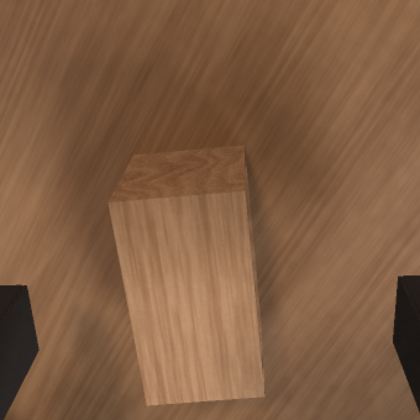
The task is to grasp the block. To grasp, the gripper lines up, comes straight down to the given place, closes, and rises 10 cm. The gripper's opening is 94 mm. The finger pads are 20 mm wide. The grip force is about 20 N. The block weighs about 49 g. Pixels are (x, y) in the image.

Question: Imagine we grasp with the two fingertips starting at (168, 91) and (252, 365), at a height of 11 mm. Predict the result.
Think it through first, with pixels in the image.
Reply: Way in: clear.
The fingers overlap it by 27 mm from their tips.
Width at the pads: 65 mm
Once gripped, the pads press on it head-on.
Weight: about 49 g
Center of mass: (197, 271), 9 mm horizontally from the middle of where it's gripped
The pads can hold that.
Answer: It's held firmly, and lifts cleanly.
